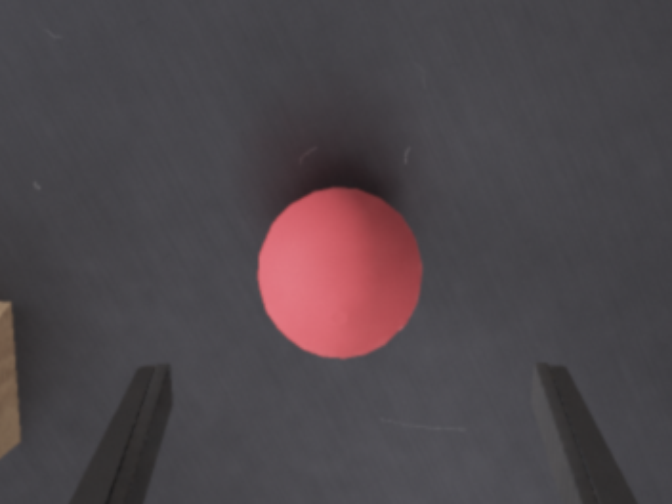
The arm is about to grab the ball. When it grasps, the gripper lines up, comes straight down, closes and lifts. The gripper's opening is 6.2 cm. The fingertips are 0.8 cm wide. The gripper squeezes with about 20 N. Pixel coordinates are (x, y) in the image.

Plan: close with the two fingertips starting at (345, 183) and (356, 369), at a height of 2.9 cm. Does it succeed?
Yes
